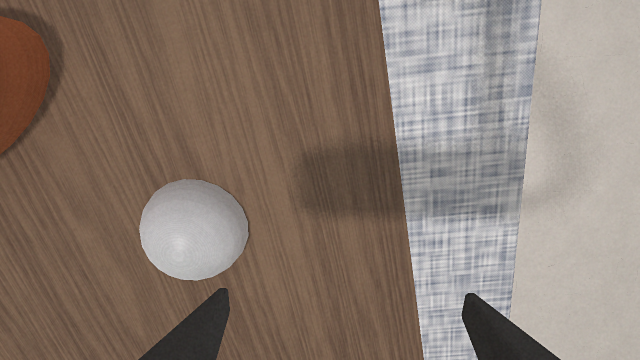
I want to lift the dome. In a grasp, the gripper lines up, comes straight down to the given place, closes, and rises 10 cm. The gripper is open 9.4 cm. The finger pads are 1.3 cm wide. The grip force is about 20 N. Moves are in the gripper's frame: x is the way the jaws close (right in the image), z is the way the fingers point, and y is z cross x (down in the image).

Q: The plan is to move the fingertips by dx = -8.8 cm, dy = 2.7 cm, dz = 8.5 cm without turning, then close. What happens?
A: It's held firmly, and lifts cleanly.

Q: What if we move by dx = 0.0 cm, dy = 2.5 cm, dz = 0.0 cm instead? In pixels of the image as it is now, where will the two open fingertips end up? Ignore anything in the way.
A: (233, 345) and (453, 350)
